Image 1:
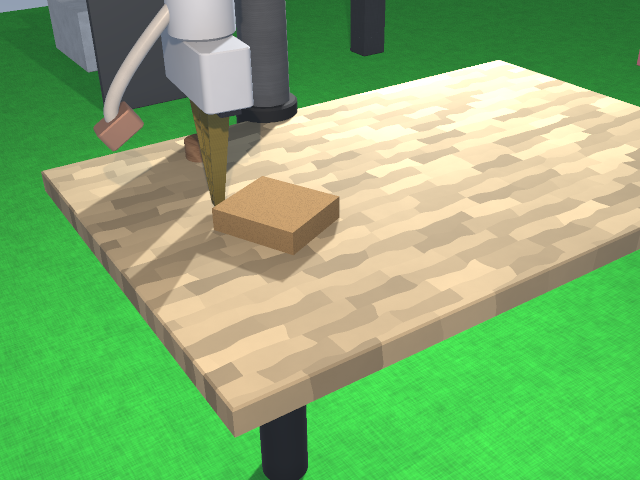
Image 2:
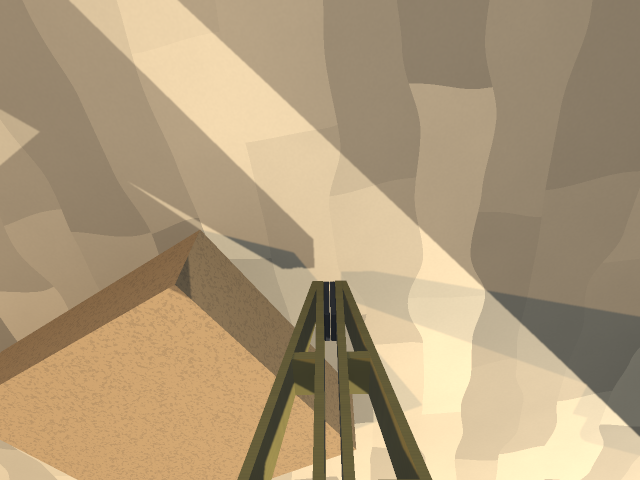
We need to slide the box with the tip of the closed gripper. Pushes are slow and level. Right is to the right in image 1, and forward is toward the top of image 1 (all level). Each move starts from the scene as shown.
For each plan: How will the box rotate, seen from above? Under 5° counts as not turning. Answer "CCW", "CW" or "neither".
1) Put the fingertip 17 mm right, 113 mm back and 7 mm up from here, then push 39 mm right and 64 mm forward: neither
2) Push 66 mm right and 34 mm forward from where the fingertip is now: CW
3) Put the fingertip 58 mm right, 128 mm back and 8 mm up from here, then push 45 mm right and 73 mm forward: CCW
